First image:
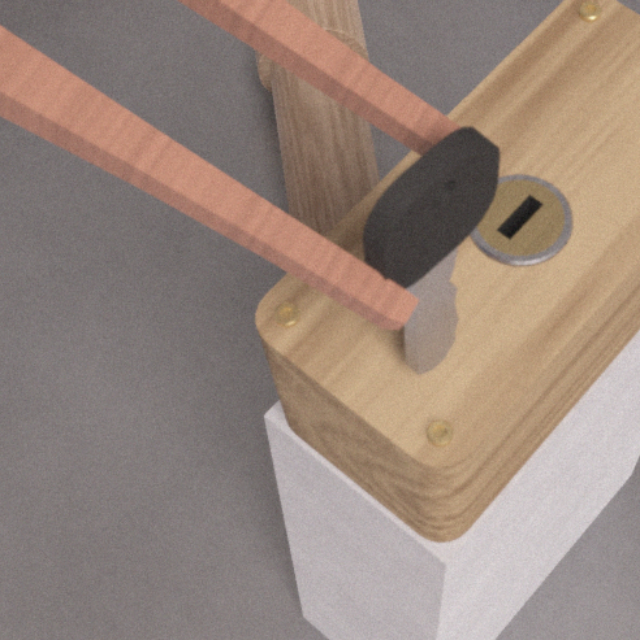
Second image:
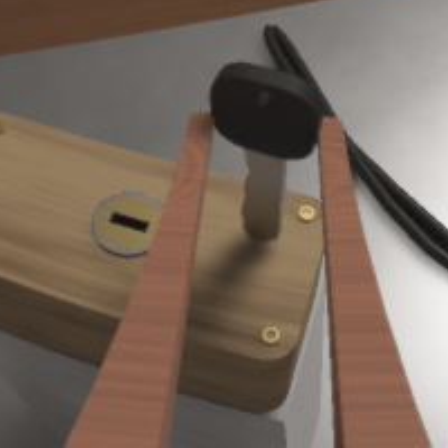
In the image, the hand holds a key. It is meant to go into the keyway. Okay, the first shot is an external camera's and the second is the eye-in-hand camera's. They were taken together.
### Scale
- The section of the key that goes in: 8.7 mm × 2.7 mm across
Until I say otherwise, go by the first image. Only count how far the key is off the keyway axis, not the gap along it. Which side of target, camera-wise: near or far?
Near.
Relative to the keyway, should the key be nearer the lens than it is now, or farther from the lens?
Farther
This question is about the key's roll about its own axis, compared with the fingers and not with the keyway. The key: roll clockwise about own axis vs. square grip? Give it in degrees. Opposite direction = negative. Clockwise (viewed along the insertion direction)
18
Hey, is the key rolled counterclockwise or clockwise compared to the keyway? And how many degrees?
Clockwise, 4°
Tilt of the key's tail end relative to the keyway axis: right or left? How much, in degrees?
Right, 1°
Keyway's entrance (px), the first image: x=520, y=217
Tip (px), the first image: x=432, y=359
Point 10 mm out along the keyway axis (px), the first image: x=523, y=183
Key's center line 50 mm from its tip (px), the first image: x=432, y=184
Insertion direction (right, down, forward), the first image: [0.02, 0.44, 0.90]
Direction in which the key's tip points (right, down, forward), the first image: [0.00, 0.44, 0.90]
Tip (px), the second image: x=260, y=235
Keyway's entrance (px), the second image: x=129, y=222
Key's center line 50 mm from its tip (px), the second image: x=266, y=91
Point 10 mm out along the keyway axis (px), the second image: x=124, y=199
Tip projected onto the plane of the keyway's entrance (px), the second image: x=260, y=235
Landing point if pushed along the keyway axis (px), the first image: x=432, y=359
